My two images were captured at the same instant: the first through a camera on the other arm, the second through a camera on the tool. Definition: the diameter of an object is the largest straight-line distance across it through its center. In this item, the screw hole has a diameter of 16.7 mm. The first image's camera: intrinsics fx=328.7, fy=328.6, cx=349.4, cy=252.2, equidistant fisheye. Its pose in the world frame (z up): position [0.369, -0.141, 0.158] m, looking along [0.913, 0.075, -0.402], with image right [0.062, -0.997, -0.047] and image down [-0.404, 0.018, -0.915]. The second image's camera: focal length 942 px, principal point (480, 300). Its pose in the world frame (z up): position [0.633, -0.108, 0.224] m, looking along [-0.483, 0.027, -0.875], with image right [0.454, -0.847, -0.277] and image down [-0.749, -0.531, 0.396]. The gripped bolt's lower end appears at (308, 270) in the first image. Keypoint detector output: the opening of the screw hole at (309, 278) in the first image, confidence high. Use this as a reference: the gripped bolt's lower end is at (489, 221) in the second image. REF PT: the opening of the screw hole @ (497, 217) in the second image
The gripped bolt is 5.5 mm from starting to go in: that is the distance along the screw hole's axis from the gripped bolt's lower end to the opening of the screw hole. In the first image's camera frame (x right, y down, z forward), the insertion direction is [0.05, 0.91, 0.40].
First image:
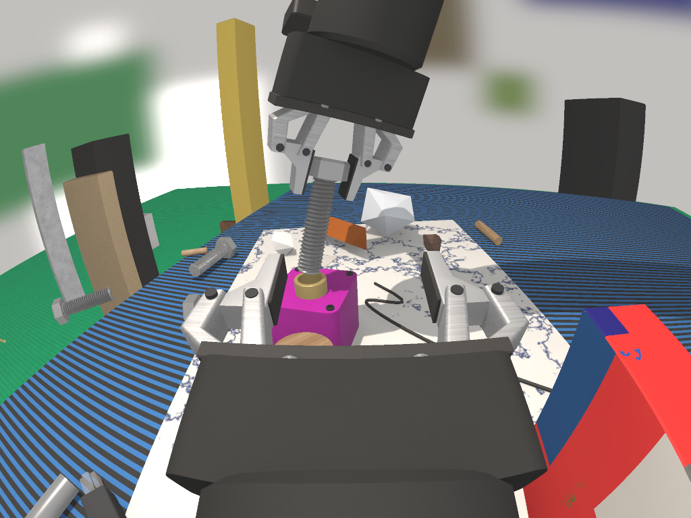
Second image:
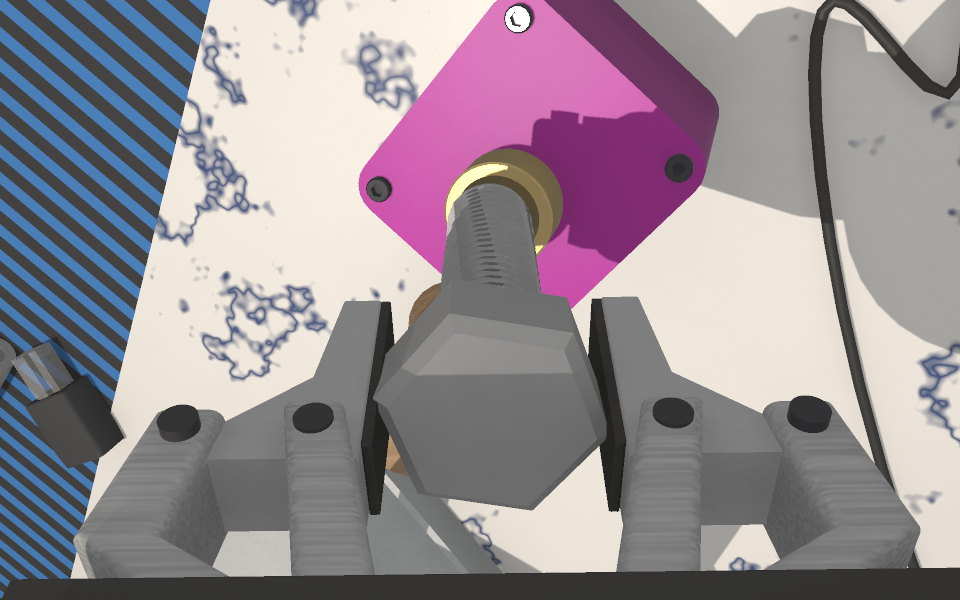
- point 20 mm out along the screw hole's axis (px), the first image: (306, 250)
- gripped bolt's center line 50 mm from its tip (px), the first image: (321, 195)
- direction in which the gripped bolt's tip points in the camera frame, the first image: [-0.20, 0.94, 0.27]
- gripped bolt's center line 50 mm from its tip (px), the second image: (491, 336)
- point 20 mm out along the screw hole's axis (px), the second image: (467, 253)
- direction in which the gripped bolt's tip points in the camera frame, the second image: [0.00, -0.40, 0.92]
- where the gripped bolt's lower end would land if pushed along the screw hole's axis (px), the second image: (497, 212)
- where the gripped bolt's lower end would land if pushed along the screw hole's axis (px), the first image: (309, 277)

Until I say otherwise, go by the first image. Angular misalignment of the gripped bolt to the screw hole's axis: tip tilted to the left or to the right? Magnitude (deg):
left, 15 degrees

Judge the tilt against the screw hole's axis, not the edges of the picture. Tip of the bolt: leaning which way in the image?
Left

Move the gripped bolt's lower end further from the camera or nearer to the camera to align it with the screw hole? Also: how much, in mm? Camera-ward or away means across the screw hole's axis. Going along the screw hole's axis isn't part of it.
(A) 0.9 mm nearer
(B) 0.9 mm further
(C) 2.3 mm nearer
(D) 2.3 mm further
A

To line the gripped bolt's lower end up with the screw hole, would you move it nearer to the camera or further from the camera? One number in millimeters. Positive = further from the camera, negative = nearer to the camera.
-0.9

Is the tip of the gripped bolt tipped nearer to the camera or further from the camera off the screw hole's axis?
nearer

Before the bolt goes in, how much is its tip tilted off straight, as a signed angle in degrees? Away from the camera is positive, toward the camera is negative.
-5°

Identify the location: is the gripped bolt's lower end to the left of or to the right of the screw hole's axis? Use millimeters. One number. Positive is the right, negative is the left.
-0.3
